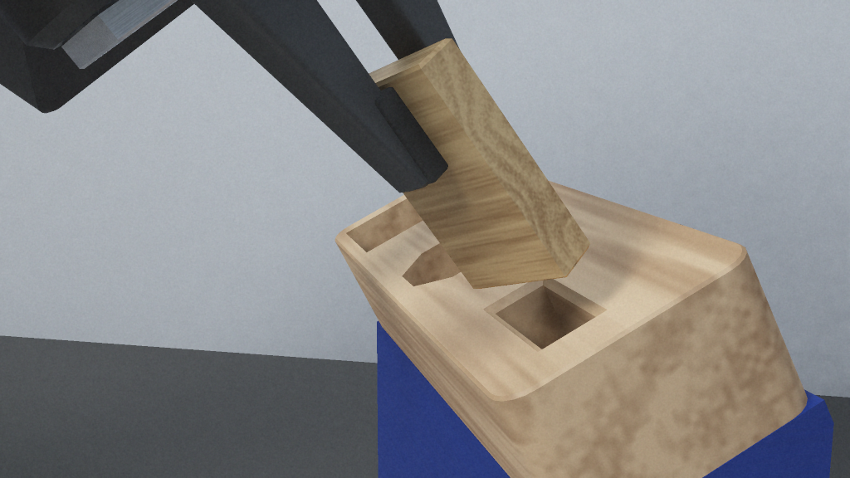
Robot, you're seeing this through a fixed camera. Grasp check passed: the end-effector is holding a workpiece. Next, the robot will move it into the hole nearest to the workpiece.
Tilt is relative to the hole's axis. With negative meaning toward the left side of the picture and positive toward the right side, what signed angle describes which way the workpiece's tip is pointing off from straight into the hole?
+9°
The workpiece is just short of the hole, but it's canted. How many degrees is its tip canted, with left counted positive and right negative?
-9°
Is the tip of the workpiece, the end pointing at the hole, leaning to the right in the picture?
Yes
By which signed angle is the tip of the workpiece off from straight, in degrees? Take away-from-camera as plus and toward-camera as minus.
+2°
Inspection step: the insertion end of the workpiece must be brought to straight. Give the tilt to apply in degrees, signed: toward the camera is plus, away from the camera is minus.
2°
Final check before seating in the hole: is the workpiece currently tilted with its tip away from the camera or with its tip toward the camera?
It is tilted with its tip 2° away from the camera.
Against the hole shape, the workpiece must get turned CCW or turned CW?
CW
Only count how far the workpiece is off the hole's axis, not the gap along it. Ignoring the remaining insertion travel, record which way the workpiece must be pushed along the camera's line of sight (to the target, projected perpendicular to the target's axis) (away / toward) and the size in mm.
Away, 5 mm
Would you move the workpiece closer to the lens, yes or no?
No
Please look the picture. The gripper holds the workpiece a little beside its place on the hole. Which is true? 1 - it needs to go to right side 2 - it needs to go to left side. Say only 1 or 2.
2
